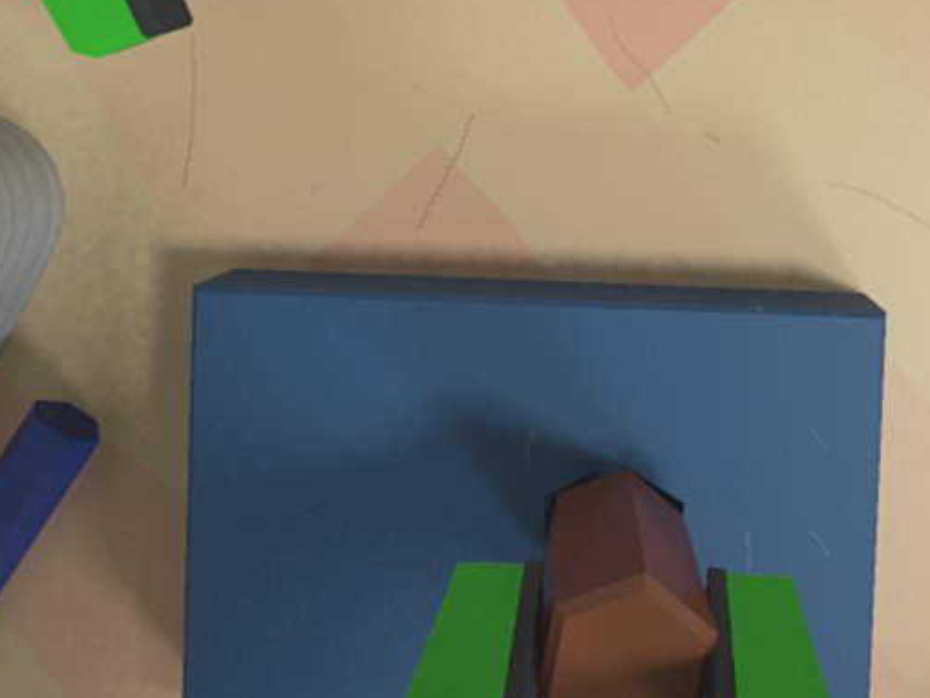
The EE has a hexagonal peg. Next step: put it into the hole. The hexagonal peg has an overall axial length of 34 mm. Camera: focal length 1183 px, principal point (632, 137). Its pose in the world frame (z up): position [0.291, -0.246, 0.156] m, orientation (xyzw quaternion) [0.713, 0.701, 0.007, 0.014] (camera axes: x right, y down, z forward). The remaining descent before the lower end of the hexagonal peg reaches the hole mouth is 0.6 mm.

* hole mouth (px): (613, 539)
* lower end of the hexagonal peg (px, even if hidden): (613, 538)
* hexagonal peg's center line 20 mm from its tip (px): (620, 608)
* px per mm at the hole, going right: 8.3
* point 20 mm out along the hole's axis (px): (608, 611)
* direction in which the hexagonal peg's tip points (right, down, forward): [-0.06, -0.02, 1.00]
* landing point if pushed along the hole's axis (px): (613, 536)
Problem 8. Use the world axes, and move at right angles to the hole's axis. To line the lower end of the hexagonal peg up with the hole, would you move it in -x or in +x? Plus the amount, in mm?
0 mm
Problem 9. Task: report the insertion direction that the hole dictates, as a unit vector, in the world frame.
[0.00, 0.00, -1.00]
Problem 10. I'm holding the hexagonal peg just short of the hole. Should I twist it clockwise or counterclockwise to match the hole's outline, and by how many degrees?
Counterclockwise, 9 degrees.
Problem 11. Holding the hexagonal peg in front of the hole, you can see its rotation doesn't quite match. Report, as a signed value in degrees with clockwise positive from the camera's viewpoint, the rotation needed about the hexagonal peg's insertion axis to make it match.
-9 degrees
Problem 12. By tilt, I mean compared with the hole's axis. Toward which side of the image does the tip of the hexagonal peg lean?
Left
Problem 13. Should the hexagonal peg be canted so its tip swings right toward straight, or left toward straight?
Right
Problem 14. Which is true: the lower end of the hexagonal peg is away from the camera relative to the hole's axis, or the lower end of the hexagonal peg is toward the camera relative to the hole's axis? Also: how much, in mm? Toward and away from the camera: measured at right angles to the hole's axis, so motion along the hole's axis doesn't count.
0 mm
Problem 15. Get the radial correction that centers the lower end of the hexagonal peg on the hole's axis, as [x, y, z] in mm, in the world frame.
[0.4, 0.0, 0.0]
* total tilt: 4°
